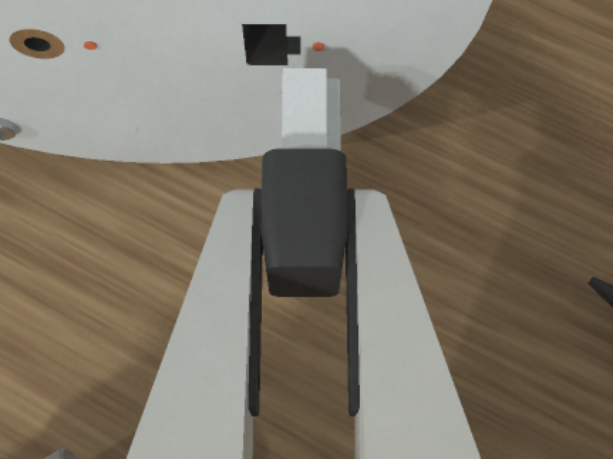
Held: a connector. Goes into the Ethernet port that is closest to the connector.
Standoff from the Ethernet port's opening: 7 mm
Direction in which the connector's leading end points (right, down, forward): [-0.01, -0.93, 0.38]
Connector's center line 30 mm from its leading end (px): [304, 266]
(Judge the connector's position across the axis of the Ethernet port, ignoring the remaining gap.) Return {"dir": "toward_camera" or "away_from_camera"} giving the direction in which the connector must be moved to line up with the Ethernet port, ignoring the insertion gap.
{"dir": "toward_camera"}
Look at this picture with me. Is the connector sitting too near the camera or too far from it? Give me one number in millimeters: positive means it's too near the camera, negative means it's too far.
-1 mm
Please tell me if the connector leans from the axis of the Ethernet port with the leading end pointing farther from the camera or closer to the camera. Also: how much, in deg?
Closer, 0.5°
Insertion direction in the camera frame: [0.00, -0.92, 0.38]
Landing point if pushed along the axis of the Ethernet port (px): [304, 49]
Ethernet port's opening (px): [265, 45]
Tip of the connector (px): [304, 86]
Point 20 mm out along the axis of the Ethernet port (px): [263, 157]
